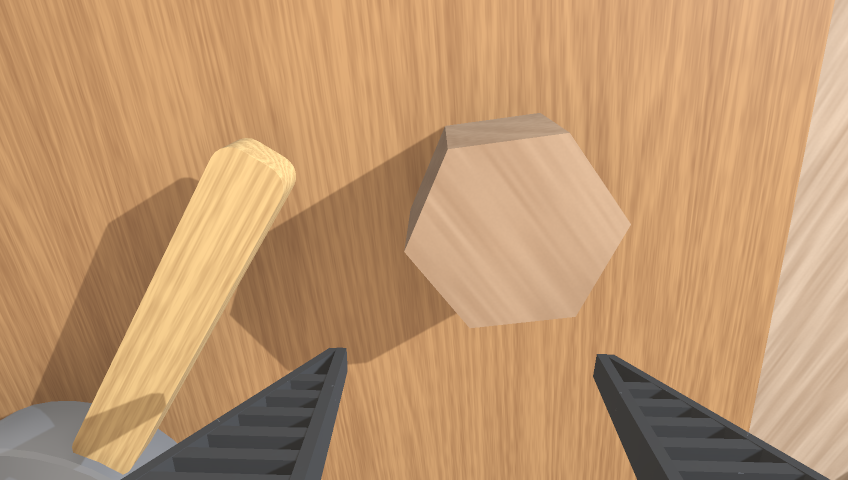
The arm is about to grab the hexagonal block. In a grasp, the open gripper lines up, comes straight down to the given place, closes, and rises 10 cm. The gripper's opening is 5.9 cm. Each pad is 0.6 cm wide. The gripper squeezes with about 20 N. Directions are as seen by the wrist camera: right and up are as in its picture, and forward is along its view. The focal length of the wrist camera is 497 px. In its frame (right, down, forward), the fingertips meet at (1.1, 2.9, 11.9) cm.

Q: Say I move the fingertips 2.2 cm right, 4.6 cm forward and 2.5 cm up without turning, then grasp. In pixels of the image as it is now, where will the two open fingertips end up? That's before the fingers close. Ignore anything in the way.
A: (434, 251) and (613, 254)

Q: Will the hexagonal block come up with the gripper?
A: No.
